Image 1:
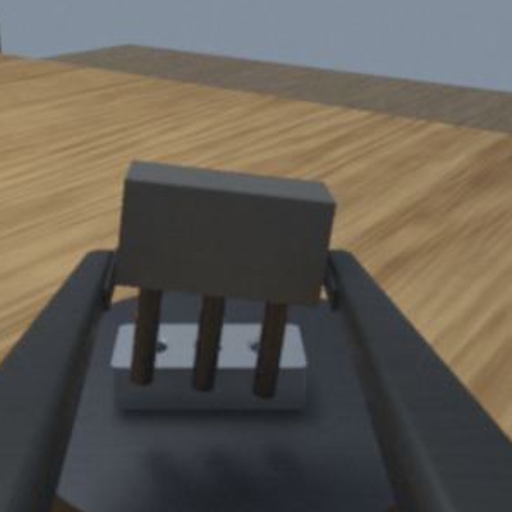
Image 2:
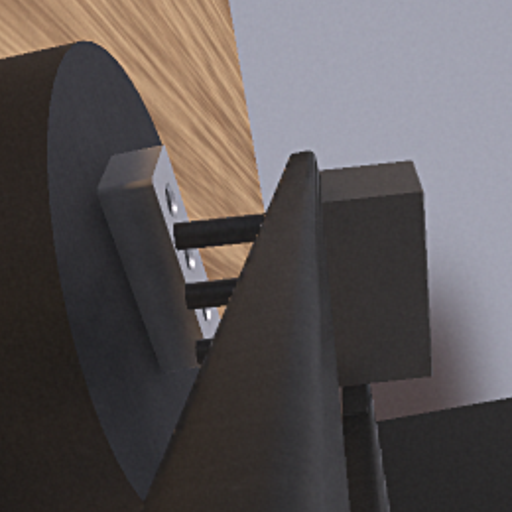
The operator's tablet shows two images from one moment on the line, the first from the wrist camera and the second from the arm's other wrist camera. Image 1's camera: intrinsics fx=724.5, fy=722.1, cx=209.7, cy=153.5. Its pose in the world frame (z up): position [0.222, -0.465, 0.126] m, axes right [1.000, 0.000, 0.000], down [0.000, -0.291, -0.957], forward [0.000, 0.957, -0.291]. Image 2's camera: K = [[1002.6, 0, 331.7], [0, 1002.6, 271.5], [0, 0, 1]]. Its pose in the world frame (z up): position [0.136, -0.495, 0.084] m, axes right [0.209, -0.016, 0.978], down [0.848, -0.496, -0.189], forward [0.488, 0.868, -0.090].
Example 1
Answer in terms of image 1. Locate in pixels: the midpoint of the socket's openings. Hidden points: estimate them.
[208, 344]

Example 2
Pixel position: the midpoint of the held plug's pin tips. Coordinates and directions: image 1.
[202, 385]

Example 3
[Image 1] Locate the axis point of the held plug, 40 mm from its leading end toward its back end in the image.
[228, 191]

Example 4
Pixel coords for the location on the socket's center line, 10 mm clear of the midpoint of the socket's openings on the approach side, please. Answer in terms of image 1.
[208, 304]

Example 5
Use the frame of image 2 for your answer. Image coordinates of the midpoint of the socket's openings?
[189, 256]

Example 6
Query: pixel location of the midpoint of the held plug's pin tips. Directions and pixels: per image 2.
[186, 296]

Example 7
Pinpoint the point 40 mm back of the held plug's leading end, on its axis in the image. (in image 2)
[411, 271]

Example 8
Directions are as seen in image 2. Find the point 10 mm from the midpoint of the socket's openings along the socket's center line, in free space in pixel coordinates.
[239, 246]

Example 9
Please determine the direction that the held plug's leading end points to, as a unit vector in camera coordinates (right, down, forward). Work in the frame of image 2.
[-0.99, 0.11, -0.01]

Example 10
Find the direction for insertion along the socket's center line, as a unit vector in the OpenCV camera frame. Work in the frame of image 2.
[-0.98, 0.19, 0.09]

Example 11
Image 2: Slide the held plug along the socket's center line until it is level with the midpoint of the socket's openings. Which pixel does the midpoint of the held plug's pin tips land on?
[176, 298]

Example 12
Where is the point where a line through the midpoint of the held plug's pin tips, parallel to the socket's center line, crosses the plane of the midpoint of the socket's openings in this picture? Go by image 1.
[202, 393]

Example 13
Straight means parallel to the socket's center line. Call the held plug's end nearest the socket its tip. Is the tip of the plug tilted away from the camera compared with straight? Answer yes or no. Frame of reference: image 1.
no

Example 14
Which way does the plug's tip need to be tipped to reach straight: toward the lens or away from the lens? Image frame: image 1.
Away from the lens, by 3°.

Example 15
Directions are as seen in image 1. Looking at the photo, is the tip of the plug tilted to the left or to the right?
To the left.

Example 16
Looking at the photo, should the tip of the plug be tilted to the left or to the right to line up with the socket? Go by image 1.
To the right.

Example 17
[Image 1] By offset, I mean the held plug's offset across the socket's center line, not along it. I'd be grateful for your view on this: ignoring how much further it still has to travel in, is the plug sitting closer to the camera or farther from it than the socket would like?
closer
